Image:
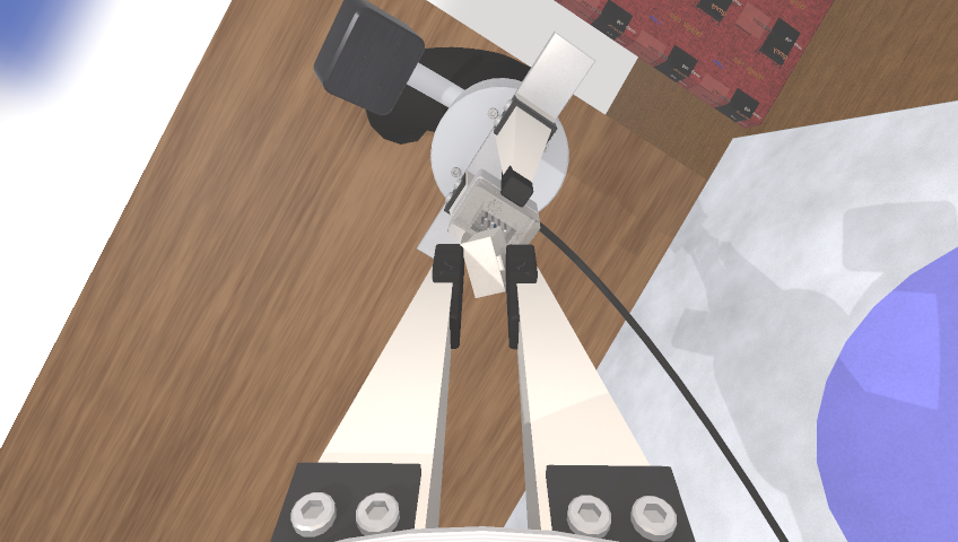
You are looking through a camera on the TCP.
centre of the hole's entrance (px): (493, 229)
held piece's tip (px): (495, 250)
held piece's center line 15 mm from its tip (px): (487, 261)
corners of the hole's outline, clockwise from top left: (482, 209), (516, 230), (503, 248), (470, 228)
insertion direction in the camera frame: [0.05, -0.42, 0.91]
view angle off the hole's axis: 21°
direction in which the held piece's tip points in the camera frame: [0.16, -0.22, 0.96]
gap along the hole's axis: 21.2 mm
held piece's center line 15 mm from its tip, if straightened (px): (493, 272)
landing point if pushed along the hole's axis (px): (496, 225)
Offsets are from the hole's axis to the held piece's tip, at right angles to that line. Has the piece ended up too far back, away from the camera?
No
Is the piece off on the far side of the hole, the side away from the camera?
No
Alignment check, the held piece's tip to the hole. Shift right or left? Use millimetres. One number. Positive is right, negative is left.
-0.9
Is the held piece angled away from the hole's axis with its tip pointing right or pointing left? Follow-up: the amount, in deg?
7° right
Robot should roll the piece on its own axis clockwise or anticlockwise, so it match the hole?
anticlockwise
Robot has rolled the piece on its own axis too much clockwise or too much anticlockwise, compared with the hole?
clockwise
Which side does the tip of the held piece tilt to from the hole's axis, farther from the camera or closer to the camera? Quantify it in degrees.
11° farther
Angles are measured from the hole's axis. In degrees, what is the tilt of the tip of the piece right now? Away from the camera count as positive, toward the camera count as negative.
+11°
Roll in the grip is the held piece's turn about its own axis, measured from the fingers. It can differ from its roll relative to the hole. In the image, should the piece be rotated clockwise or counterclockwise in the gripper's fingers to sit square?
clockwise
